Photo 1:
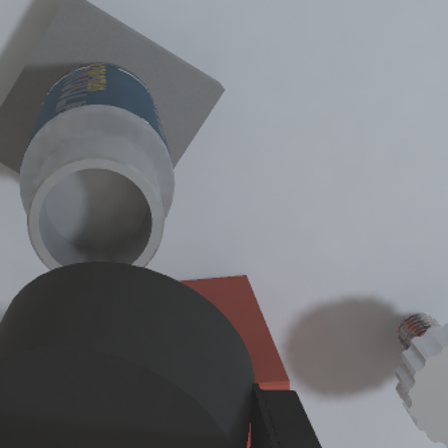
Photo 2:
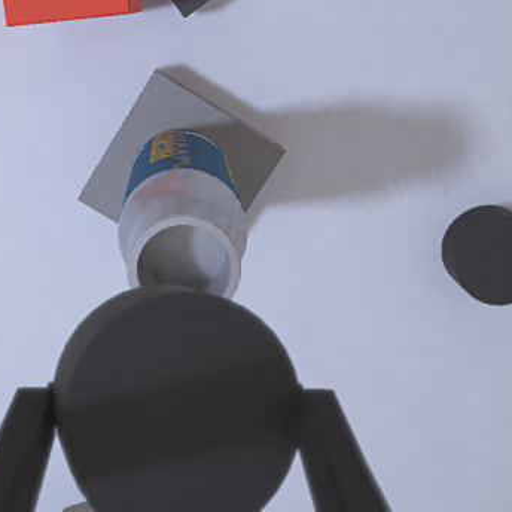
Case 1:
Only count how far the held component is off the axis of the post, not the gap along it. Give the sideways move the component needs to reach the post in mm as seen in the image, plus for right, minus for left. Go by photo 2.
+4 mm
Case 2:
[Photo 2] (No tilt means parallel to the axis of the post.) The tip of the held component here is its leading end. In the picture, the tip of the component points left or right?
left
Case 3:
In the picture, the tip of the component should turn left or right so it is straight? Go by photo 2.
right
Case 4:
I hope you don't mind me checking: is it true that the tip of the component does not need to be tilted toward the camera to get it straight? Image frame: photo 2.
No
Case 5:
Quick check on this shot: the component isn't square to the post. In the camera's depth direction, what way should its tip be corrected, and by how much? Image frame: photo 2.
Toward the camera, 17°
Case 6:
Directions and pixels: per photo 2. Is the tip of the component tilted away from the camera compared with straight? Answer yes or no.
yes
